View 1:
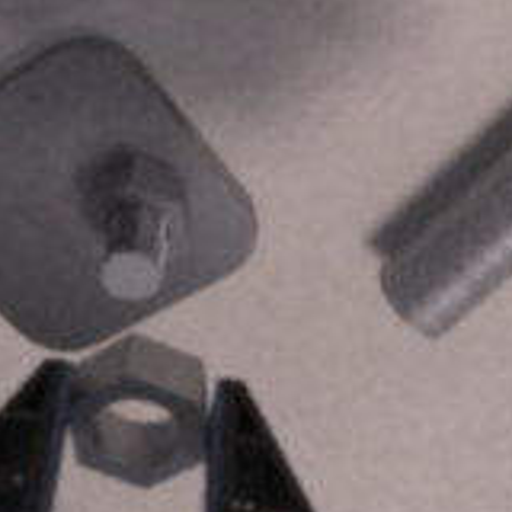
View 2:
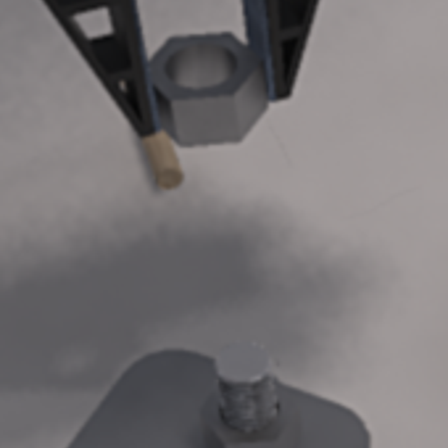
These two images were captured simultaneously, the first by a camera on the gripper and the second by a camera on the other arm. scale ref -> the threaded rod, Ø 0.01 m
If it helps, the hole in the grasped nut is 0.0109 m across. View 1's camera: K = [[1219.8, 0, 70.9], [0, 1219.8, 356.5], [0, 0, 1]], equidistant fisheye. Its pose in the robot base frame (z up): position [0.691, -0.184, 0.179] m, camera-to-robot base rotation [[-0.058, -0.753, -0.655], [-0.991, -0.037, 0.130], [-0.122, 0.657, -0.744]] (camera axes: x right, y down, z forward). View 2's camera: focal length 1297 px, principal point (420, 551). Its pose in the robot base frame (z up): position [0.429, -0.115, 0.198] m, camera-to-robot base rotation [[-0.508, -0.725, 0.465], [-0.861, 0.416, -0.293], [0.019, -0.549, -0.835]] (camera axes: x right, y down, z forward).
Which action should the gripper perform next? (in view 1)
Swing the grasped nut's back end 2° away from the camera, pivoting on its leading end. Shift the grasped nut 3.7 mm left and 14.2 mm away from the camera. Then push it straight on.
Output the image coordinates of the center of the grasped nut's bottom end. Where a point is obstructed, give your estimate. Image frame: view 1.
(143, 389)
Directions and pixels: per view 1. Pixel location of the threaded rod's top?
(130, 277)
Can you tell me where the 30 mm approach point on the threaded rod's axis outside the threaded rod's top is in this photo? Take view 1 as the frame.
(112, 408)
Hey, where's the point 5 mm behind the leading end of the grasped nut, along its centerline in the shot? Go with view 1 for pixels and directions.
(139, 415)
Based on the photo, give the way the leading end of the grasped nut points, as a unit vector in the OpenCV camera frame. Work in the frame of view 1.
[0.14, -0.62, 0.77]
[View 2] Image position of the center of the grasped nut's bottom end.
(209, 113)
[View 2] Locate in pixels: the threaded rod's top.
(242, 360)
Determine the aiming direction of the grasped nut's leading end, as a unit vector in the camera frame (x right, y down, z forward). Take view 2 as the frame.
[0.02, 0.57, 0.82]
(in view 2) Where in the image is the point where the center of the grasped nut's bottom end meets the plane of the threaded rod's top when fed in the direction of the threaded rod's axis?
(235, 300)
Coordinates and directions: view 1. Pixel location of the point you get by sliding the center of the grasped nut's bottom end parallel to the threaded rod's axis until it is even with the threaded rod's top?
(163, 206)
